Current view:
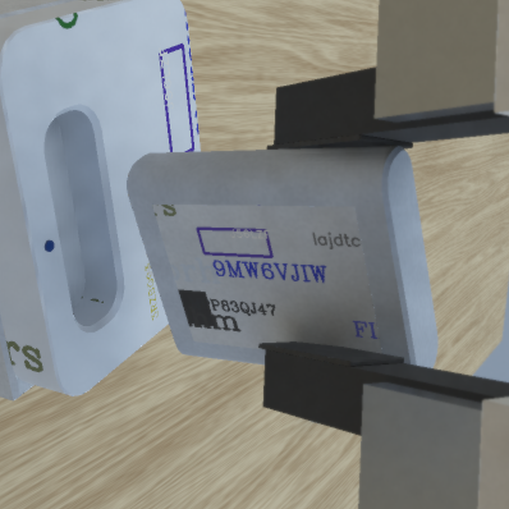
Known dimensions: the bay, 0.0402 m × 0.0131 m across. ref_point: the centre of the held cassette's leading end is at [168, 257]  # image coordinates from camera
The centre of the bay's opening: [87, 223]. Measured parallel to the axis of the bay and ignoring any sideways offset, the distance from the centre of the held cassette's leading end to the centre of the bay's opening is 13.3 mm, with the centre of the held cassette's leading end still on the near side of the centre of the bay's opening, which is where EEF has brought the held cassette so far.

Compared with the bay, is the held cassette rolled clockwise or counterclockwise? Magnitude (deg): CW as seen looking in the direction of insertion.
Counterclockwise, 6°
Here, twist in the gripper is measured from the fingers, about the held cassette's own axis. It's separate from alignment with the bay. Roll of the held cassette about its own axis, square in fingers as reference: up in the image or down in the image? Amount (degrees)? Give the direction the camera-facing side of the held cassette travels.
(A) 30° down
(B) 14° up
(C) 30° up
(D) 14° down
A
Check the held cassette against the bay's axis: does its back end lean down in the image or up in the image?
Up
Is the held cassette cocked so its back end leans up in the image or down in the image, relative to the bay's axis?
Up
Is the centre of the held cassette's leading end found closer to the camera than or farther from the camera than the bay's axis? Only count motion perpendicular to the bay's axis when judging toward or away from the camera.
Farther
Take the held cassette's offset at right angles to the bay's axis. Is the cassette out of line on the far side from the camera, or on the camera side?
On the far side from the camera, 7 mm.
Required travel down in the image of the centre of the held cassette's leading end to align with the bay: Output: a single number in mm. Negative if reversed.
-4
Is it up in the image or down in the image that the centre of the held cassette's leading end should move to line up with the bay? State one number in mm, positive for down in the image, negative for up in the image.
-4
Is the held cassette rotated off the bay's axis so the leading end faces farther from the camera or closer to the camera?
Farther
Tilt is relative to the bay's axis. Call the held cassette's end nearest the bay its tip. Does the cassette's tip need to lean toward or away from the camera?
It needs to lean toward the camera.
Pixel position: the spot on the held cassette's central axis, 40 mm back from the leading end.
[378, 268]
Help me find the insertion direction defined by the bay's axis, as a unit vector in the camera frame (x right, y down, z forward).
[-0.87, -0.14, 0.47]
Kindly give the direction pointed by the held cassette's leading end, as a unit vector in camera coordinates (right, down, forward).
[-0.86, -0.03, 0.52]
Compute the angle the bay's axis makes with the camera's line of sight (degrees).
51°
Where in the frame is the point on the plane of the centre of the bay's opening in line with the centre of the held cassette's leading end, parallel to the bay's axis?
[108, 246]
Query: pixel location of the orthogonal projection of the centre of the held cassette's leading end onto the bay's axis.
[148, 233]
